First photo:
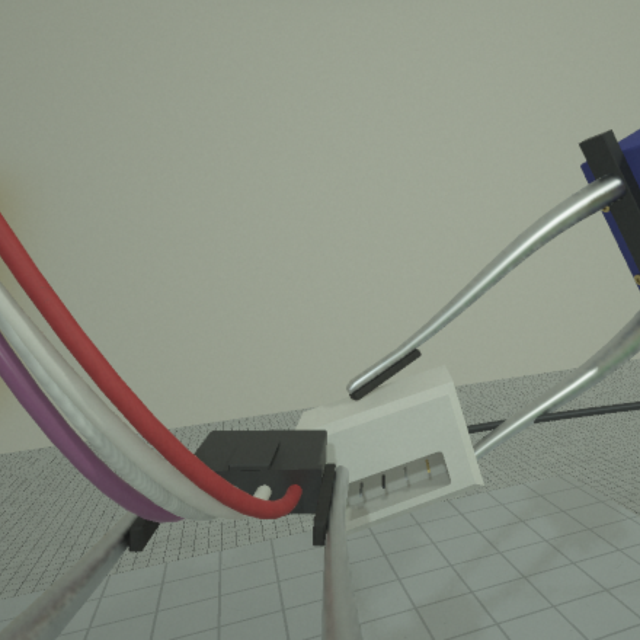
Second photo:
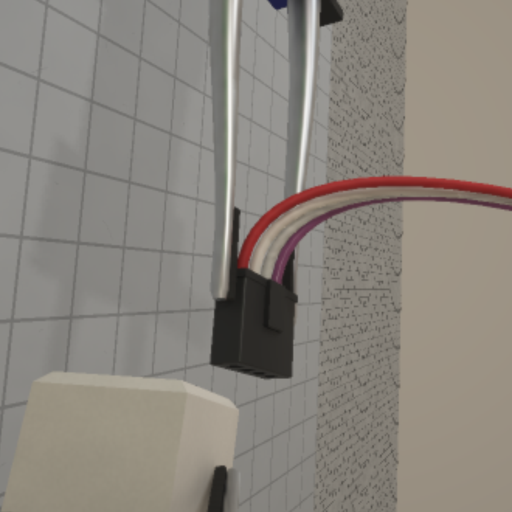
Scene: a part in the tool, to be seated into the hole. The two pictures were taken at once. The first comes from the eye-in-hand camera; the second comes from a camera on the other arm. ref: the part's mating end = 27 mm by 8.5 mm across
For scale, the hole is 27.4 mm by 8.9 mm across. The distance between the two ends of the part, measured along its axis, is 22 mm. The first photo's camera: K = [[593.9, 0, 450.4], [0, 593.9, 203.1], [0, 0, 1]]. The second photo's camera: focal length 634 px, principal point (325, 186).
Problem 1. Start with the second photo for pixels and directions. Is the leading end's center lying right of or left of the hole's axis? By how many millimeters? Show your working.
Leading end at (253, 371), hole at (127, 385)
Gap along the axis ≈ 7.1 mm
Pushed straight in, it lands at (250, 402)
Its miss has a component of 123.7 px right
Scale that way ≈ 4.54 px/mm
Offset = 123.7 / 4.54 = 27.2 mm
So: right, 27.2 mm

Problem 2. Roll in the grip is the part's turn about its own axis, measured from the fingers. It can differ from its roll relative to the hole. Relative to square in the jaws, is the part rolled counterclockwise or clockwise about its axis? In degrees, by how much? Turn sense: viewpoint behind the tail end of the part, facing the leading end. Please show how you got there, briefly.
Across its leading end, its midline runs from (238, 372) to (268, 371)
Square in the fingers, that would run from (238, 372) to (268, 371)
So it's rolled about 0°
So: 0 degrees

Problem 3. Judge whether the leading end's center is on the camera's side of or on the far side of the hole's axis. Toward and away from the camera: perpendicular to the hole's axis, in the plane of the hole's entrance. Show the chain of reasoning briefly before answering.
The second photo: leading end at (253, 371), hole at (127, 385)
The first photo: leading end at (268, 447), hole at (395, 485)
Let g be the gap along the axis, d the offset away from the second photo's camera, and s the offset to the right in the second photo
s ≈ 27.2 mm
In the second photo it looks 6.0 mm out along the axis: 1.0 g - 0.07 d + 0.01 s = 6.0
In the first photo it looks -29.1 mm across the axis (right is positive): -0.86 d - 0.5 s = -29.1
Solving: g = 7.0 mm, d = 18.0 mm
So: far side

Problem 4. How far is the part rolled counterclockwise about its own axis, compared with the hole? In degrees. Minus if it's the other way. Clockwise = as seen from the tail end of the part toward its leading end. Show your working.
Across its leading end, its midline runs from (238, 372) to (268, 371)
Matched to the hole, that would run from (236, 371) to (270, 371)
So it's rolled about 19° clockwise
So: -19

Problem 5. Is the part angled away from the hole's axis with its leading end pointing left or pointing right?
right

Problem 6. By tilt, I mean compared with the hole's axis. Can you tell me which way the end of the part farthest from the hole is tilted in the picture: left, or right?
Left
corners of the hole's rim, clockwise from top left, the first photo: (337, 487), (441, 450), (452, 483), (347, 521)
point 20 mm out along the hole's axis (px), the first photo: (397, 523)
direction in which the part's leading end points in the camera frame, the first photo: [-0.12, 0.00, 0.99]
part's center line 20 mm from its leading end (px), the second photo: (258, 291)
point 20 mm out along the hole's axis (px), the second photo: (144, 290)
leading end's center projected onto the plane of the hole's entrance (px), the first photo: (274, 437)

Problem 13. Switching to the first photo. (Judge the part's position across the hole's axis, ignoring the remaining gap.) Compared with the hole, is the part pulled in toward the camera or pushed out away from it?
Pulled in

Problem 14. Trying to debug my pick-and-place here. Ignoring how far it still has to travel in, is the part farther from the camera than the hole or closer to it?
Closer
